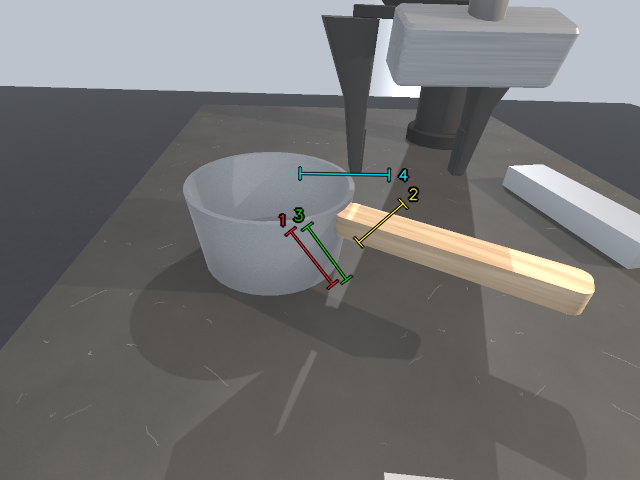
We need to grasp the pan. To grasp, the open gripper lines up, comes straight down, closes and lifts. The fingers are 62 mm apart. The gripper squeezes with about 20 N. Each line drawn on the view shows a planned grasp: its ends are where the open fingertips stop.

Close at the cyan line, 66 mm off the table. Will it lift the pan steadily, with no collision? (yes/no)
no
